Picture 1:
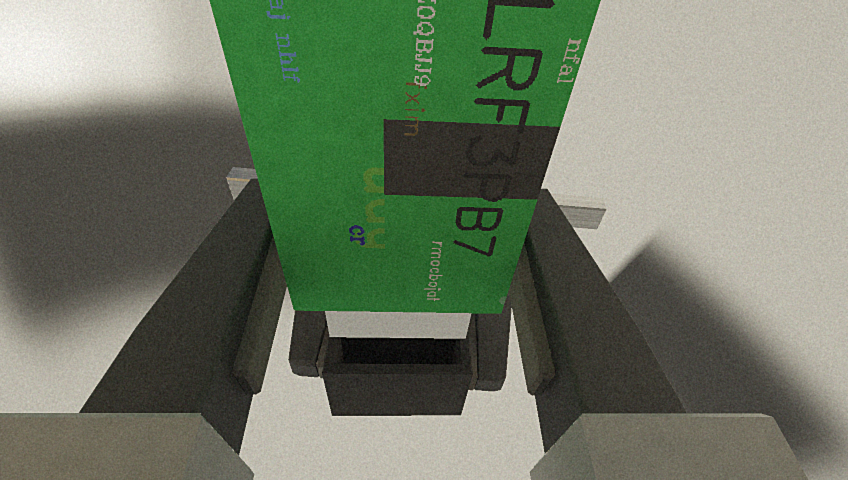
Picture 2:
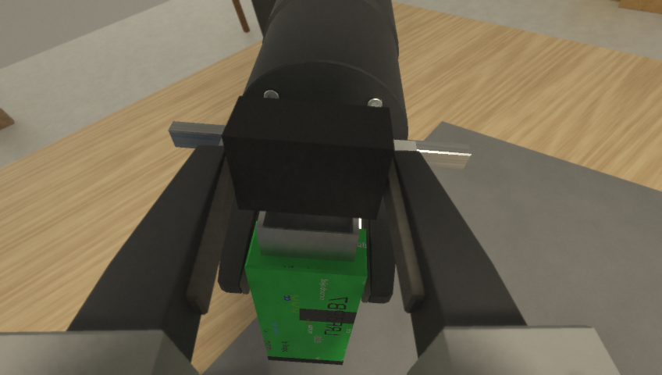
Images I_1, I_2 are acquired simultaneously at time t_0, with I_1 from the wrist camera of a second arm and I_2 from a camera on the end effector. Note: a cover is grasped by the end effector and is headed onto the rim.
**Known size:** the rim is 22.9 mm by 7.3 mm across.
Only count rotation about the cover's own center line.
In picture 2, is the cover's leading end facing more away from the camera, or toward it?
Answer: Away
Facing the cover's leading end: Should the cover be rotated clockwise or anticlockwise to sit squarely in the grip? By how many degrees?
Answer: Clockwise, 5 degrees
